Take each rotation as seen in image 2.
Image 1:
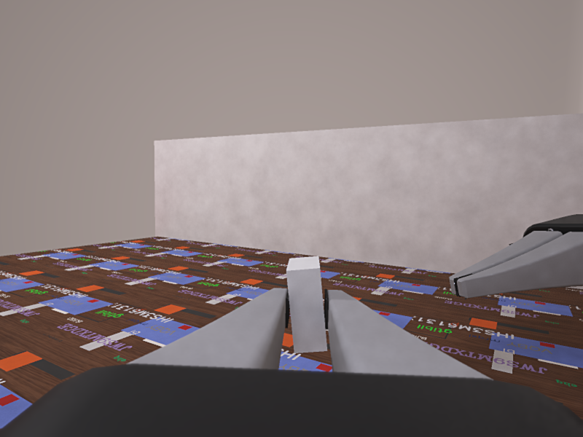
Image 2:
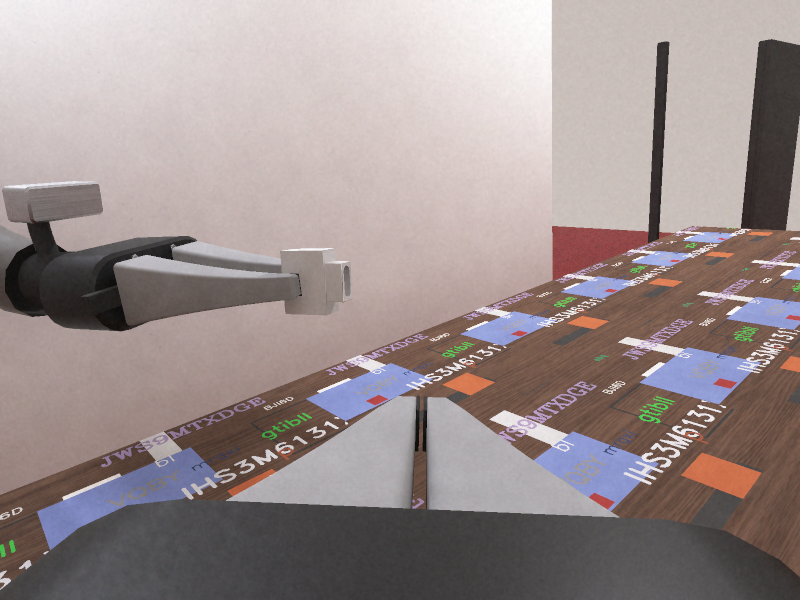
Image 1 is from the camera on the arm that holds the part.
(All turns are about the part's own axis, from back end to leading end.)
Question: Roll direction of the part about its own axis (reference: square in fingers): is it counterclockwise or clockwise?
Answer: Clockwise
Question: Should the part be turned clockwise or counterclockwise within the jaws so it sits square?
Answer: Counterclockwise
